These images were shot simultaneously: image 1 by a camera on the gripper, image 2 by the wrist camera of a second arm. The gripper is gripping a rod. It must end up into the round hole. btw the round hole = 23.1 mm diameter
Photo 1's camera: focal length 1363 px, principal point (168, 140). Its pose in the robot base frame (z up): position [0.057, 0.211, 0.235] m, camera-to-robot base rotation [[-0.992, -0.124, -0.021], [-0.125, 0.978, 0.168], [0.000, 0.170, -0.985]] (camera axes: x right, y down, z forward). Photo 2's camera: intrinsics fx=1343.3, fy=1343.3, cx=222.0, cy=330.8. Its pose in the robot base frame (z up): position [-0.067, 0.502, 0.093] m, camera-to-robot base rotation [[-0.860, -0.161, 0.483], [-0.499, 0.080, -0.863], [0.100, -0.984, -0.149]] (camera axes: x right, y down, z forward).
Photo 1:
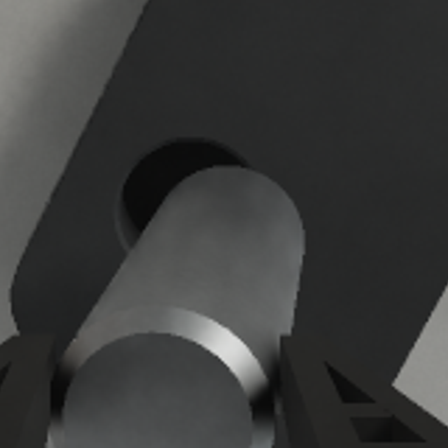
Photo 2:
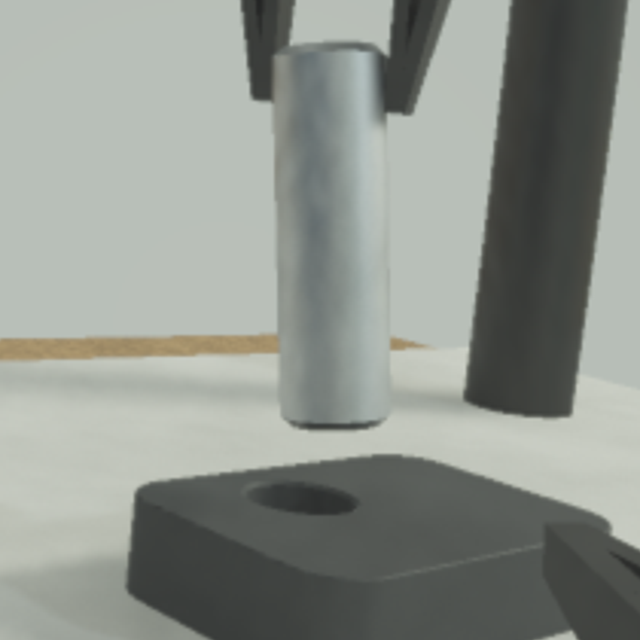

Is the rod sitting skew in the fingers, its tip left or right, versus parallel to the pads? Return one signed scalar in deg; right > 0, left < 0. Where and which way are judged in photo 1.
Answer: 8
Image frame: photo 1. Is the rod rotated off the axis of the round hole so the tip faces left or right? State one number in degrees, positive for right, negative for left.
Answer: 8
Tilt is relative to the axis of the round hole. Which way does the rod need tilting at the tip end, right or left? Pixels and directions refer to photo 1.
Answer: Left
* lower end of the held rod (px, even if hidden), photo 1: (229, 237)
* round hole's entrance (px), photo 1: (190, 211)
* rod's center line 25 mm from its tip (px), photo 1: (211, 282)
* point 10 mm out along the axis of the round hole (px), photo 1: (191, 226)
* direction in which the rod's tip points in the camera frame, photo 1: [0.14, -0.17, 0.98]
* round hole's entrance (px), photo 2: (300, 497)
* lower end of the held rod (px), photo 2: (335, 423)
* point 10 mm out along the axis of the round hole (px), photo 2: (306, 449)
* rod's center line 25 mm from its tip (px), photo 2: (333, 300)
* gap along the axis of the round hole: 16 mm
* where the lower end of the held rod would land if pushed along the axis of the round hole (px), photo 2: (326, 502)
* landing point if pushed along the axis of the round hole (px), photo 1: (224, 212)
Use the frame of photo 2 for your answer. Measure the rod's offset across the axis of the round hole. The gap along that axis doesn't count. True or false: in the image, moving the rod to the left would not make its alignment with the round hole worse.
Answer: True
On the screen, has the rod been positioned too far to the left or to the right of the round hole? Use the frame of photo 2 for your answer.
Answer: It has been positioned too far to the right.
